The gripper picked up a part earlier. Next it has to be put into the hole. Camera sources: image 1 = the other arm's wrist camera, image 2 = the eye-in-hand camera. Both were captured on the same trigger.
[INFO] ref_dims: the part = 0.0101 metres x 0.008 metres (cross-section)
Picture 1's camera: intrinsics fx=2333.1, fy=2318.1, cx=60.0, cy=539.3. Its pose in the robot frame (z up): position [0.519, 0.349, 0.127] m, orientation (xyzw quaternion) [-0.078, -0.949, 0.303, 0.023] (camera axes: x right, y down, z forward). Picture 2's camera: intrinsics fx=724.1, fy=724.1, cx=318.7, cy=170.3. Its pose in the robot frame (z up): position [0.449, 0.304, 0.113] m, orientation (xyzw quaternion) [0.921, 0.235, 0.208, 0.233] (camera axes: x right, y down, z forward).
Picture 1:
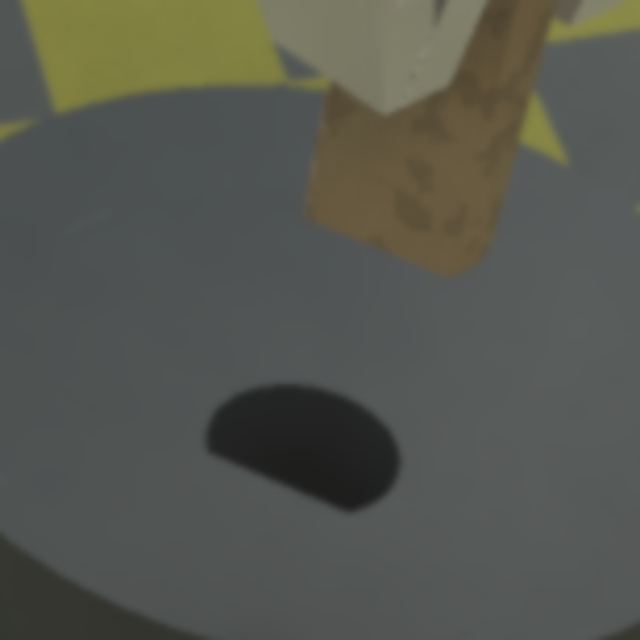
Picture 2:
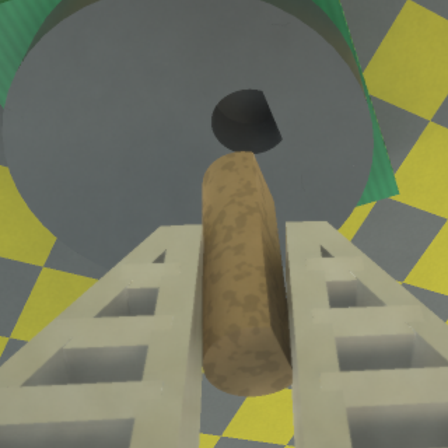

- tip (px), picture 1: (398,219)
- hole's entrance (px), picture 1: (303,448)
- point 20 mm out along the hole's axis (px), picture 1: (366,170)
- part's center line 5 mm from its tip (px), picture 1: (416,144)
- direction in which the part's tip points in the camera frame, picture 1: [-0.07, 0.68, 0.73]
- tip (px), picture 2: (242,184)
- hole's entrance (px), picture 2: (250,122)
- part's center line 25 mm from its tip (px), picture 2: (253,331)
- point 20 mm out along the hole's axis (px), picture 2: (251,207)
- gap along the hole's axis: 17.5 mm
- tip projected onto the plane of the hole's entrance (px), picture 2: (242,111)
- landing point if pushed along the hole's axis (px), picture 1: (340,459)

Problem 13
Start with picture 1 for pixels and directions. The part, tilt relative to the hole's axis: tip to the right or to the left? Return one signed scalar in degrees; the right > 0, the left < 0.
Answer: 1

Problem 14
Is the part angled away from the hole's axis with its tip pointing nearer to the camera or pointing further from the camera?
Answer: further

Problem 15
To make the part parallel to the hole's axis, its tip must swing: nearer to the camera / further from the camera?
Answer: nearer

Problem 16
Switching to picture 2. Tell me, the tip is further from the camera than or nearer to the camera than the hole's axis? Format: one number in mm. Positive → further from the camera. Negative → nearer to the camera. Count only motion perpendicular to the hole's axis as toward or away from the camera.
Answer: -1.9

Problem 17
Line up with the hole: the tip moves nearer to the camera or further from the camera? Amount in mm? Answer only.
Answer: further, 1.9 mm
